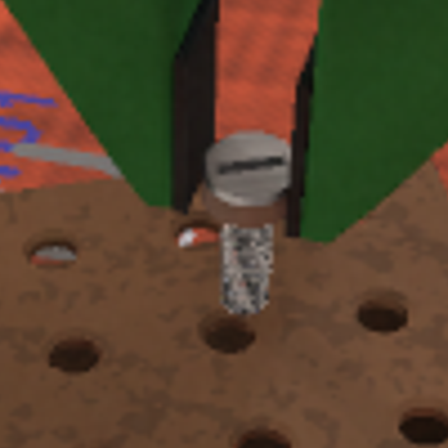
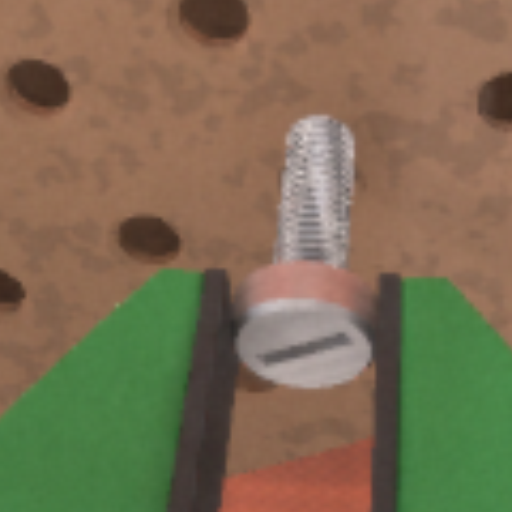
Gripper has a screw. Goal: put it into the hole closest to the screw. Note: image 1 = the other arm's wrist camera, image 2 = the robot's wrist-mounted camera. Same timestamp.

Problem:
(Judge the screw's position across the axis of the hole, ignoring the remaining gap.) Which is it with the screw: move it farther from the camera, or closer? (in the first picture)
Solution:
Move it closer to the camera, 5.4 mm.
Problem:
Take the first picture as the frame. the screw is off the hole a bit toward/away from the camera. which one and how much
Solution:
away, 5.4 mm
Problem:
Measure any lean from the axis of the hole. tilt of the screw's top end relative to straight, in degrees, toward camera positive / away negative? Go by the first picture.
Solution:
+9°
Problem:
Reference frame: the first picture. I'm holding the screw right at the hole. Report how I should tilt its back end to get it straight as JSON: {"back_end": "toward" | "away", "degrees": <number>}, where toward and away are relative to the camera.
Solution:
{"back_end": "away", "degrees": 9}
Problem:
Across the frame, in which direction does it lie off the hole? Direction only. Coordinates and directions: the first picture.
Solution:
right
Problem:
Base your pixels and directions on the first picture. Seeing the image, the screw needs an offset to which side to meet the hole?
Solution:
The left
